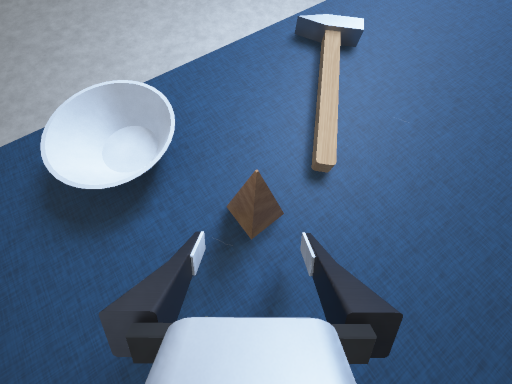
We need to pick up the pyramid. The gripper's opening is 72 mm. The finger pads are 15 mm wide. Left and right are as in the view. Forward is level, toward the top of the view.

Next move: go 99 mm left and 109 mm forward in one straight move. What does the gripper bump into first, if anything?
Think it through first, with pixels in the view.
Path of the gripper's tip: [253, 240] to [146, 119]
Height above the table: 30 mm to 30 mm
After 31 mm, a finger hits the pyramid at [273, 202].
Answer: The pyramid
